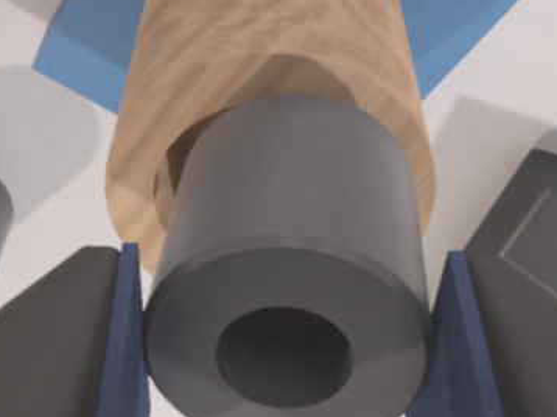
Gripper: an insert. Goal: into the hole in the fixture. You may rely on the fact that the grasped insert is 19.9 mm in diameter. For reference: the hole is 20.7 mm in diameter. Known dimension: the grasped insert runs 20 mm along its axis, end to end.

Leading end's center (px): (296, 199)
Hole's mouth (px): (268, 200)
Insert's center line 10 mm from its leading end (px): (291, 270)
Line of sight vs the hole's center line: 39°
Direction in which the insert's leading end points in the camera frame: [0.10, -0.60, 0.79]
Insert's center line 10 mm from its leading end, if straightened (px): (298, 281)
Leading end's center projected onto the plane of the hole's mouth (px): (296, 178)
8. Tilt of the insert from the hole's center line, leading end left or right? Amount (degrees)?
3° right
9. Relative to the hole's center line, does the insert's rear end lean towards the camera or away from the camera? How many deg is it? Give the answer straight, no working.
6° towards
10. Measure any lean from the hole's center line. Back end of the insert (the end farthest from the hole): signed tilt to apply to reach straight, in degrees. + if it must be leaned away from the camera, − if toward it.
6°
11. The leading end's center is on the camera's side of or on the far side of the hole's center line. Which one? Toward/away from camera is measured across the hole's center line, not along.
Camera's side
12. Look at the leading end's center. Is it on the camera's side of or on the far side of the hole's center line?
Camera's side
